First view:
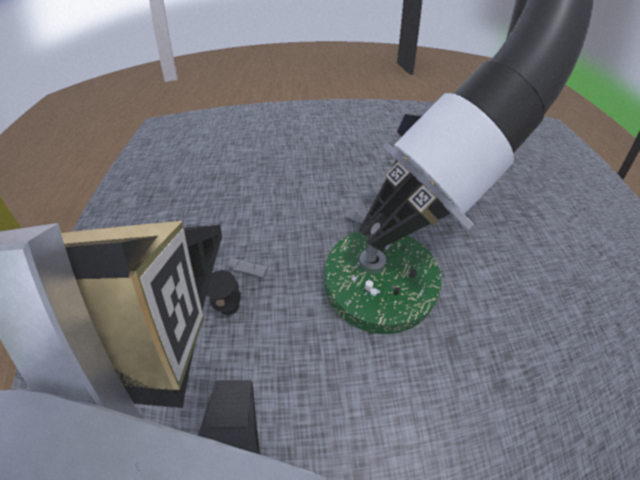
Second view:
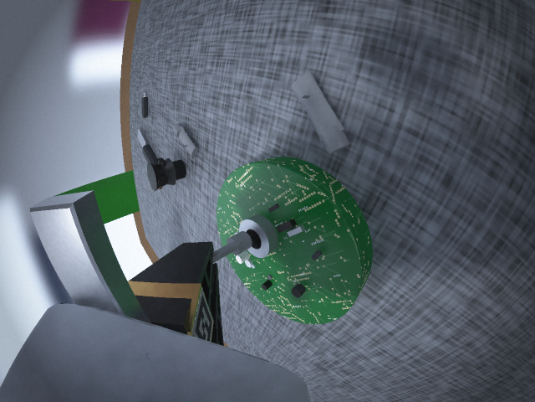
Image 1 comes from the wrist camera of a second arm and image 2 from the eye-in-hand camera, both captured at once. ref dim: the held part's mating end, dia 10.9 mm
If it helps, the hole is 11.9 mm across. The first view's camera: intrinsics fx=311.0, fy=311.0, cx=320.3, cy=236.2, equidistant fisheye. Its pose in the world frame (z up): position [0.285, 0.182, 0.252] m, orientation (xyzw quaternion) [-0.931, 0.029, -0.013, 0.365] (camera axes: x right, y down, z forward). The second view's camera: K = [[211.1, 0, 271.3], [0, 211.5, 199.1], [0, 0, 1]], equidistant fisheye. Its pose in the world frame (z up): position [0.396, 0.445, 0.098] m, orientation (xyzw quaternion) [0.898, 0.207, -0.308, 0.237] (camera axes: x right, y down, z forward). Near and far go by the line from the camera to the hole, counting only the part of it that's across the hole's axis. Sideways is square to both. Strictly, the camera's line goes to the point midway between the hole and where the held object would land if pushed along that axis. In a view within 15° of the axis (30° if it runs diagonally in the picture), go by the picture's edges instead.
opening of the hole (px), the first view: (372, 258)
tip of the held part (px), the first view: (370, 257)
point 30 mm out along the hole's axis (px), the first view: (377, 236)
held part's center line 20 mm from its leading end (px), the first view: (372, 243)
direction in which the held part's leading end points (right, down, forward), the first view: [0.01, 0.66, 0.75]
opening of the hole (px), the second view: (253, 239)
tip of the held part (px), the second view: (246, 239)
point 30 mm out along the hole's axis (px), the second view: (211, 263)
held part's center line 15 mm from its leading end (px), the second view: (225, 250)
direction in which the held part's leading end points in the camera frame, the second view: [0.67, -0.31, 0.68]
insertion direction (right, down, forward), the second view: [0.65, -0.30, 0.70]
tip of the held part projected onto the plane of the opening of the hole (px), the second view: (249, 237)
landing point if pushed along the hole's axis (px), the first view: (370, 259)

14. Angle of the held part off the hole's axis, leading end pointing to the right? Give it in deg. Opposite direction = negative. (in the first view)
0

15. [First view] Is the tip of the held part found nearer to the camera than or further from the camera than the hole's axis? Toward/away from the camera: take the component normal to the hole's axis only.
nearer
